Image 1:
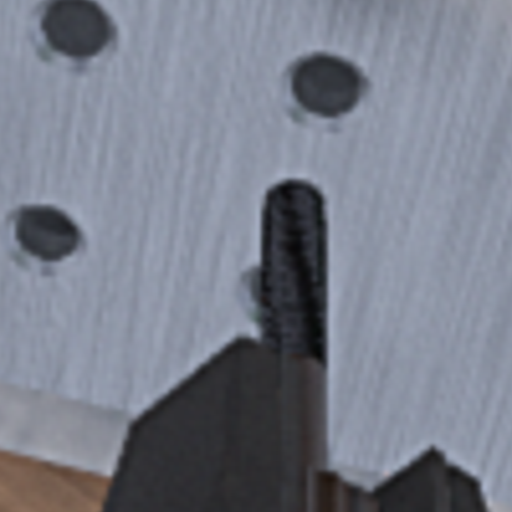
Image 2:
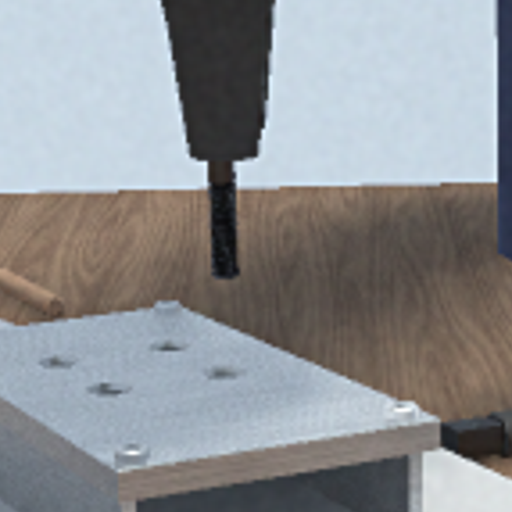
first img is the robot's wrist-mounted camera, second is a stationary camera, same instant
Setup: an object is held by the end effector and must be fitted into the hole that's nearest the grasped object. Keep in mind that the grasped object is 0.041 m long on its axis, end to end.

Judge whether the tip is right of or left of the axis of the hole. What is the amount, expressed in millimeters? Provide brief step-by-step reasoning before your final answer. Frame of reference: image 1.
Tip at [294, 201], hole at [325, 93]
Gap along the axis ≈ 21.2 mm
Pushed straight in, it lands at [324, 85]
Its miss has a component of 2.3 px left
Scale that way ≈ 9.7 px/mm
Offset = 2.3 / 9.7 = 0.2 mm
Answer: left, 0.2 mm
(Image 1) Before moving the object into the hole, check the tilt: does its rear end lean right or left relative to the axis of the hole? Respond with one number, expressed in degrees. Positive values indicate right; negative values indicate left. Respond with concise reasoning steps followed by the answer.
Tip at [294, 201]
10 mm back along its center line: [293, 278]
If it were straight, that would be at [277, 265]
The difference has a component of 18.7 px right
At about 11.39 px/mm, that's 18.7 / 11.39 = 1.6 mm
Its rear end leans asin(1.6 / 10) = 9° that way, so its tip points left
Answer: 9
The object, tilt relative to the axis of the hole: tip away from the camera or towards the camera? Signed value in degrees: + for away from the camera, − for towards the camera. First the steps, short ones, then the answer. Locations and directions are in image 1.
Tip at [294, 201]
10 mm back along its center line: [293, 278]
If it were straight, that would be at [277, 265]
The difference has a component of 8.9 px away from the camera
At about 9.17 px/mm, that's 8.9 / 9.17 = 1.0 mm
Its rear end leans asin(1.0 / 10) = 6° that way, so its tip points towards the camera
Answer: -6
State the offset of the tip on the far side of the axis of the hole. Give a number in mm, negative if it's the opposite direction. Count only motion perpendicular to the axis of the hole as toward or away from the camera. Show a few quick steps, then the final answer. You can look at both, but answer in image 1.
Image 1: tip at [294, 201], hole at [325, 93]
Image 2: tip at [225, 274], hole at [224, 372]
Let g be the gap along the axis, d the offset away from image 1's camera, and s the offset to the right in image 1
s ≈ -0.2 mm
In image 1 it looks 10.4 mm out along the axis: 0.53 g + 0.85 d = 10.4
In image 2 it looks 20.7 mm out along the axis: 0.97 g - 0.11 d - 0.23 s = 20.7
Solving: g = 21.2 mm, d = -1.0 mm
Answer: -1.0
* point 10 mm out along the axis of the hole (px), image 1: [311, 145]
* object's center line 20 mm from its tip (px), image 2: [221, 186]
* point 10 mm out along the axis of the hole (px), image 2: [223, 327]
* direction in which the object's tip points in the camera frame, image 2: [0.09, 0.91, 0.40]
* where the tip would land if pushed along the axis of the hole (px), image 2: [227, 371]
